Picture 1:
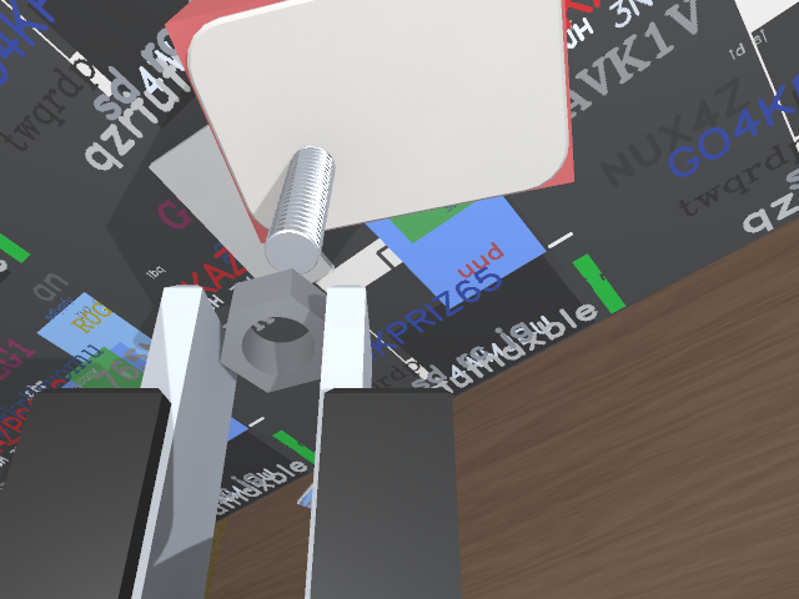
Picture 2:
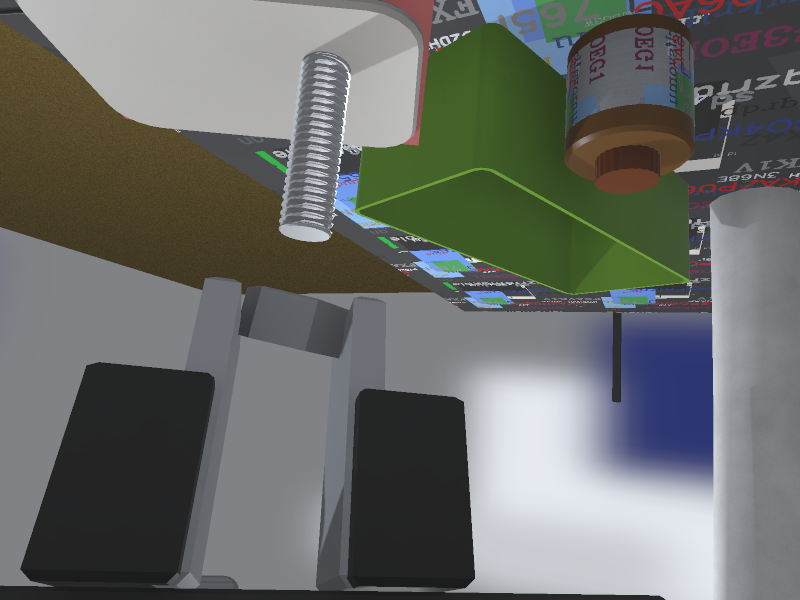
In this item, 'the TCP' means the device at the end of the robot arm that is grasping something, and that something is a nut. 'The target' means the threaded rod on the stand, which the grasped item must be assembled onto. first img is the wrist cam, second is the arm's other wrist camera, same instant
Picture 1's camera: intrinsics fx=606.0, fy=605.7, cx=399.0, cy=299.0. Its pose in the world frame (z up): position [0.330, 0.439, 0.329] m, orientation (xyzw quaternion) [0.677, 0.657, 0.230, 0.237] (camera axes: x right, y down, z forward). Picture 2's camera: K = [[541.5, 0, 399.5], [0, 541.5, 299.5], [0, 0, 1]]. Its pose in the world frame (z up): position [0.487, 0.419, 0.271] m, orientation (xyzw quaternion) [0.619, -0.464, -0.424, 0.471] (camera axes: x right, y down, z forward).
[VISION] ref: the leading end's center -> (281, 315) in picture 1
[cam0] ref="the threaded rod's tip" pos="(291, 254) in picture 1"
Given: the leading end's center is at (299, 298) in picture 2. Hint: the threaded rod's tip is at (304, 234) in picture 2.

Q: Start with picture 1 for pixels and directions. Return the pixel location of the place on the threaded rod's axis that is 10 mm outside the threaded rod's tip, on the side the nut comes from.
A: (283, 288)
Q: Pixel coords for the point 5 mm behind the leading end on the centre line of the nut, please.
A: (279, 333)
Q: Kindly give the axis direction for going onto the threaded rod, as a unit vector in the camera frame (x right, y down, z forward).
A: [0.00, -0.62, 0.78]
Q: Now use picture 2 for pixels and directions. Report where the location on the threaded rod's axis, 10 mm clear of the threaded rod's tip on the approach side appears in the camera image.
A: (298, 286)
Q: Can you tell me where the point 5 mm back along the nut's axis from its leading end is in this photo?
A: (292, 326)
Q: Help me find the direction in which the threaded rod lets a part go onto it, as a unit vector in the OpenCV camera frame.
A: [0.09, -0.98, 0.20]
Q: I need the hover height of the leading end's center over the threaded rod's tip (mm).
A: 12.7
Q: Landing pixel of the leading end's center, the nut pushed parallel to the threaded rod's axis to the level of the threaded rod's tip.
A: (308, 228)
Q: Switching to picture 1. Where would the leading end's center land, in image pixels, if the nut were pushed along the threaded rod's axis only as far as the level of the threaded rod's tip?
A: (291, 270)
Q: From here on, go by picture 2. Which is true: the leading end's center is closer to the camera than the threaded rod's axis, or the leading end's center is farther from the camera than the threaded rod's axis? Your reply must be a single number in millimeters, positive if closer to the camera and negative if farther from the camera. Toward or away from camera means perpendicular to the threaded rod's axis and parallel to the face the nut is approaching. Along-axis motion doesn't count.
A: 3.5
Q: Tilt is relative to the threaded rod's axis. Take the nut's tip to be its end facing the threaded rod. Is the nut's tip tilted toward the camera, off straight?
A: Yes.
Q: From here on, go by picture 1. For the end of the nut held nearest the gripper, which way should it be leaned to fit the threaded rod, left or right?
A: left
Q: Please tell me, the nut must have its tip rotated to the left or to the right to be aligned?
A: To the right.
